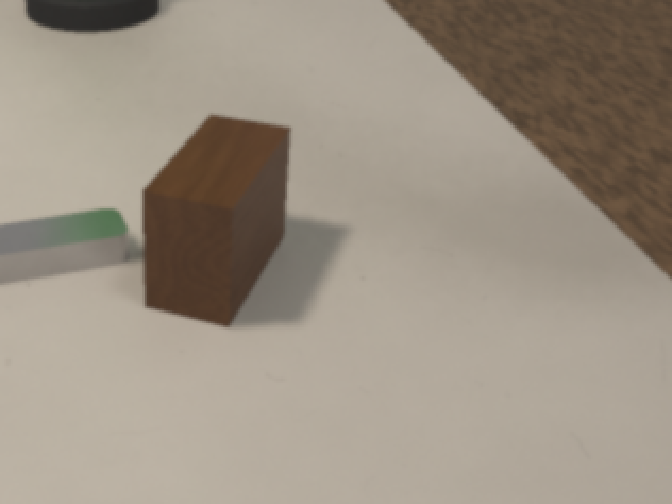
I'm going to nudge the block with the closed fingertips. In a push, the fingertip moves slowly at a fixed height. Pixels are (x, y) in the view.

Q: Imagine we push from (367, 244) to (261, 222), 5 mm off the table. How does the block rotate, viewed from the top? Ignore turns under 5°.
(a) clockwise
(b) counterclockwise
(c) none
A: b
